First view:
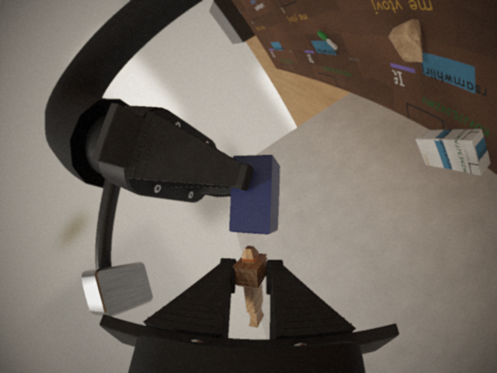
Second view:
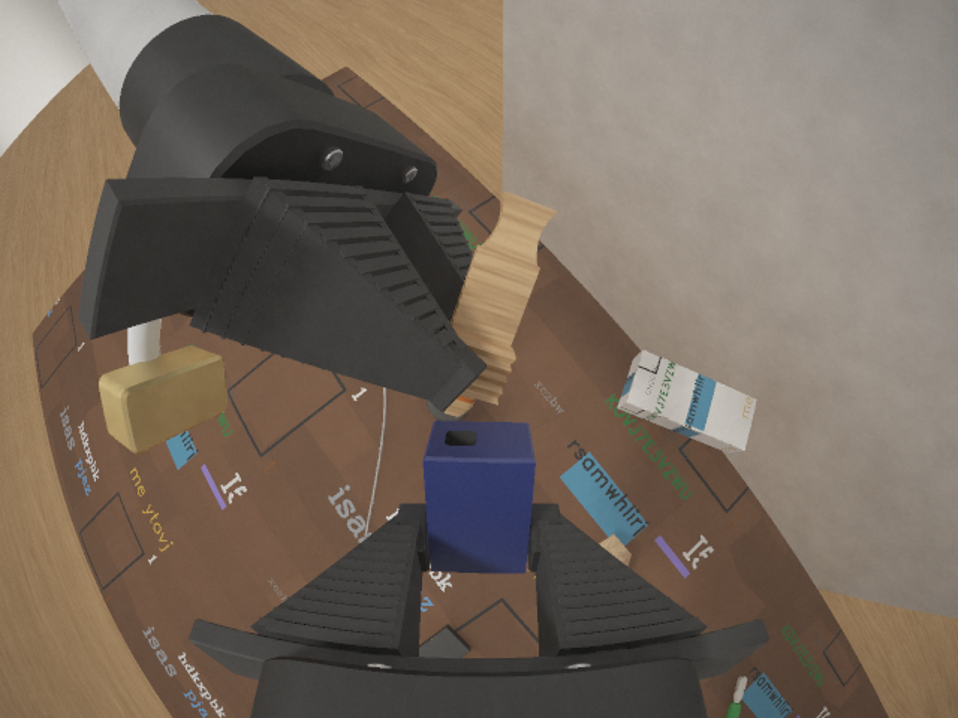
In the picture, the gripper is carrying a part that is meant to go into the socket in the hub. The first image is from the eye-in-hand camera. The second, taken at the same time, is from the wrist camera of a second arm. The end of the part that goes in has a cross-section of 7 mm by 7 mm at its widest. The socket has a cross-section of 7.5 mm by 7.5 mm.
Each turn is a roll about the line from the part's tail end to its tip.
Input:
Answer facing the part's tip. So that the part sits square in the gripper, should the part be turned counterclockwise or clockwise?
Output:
Counterclockwise

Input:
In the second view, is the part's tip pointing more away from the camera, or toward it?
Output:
Away

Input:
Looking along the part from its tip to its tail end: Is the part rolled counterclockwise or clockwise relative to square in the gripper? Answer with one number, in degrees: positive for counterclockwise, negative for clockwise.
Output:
-20
